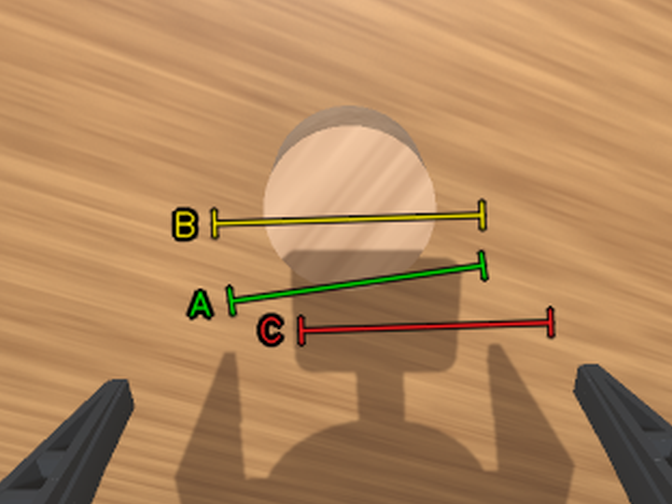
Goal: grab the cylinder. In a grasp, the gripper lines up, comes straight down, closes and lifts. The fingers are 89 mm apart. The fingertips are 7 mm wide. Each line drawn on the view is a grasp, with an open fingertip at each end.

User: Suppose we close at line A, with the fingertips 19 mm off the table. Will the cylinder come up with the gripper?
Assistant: No
